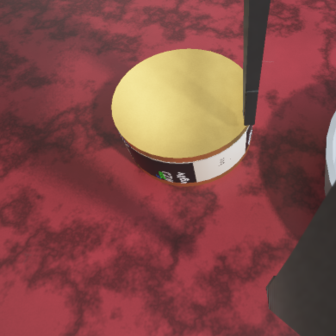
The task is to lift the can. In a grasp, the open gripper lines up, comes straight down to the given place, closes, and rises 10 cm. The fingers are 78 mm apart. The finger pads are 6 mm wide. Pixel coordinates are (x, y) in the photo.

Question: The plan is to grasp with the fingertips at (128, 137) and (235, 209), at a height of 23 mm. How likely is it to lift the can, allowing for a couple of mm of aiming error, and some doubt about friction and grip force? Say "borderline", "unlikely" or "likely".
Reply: unlikely
